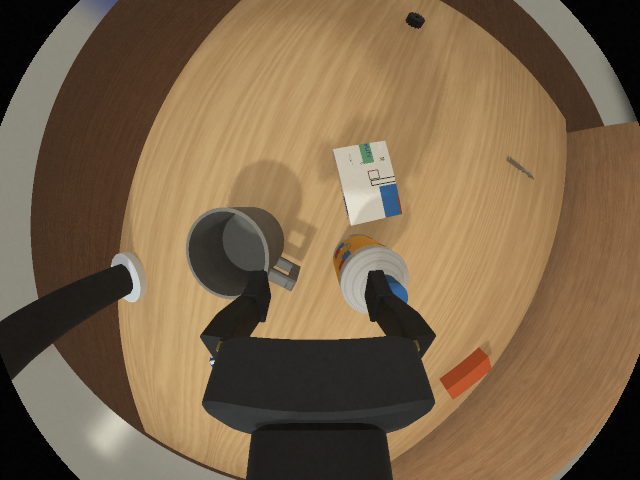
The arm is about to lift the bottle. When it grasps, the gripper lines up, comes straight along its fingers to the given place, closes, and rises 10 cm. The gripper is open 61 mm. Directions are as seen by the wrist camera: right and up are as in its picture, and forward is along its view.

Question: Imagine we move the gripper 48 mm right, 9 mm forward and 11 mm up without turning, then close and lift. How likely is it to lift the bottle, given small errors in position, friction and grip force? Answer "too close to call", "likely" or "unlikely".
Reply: unlikely
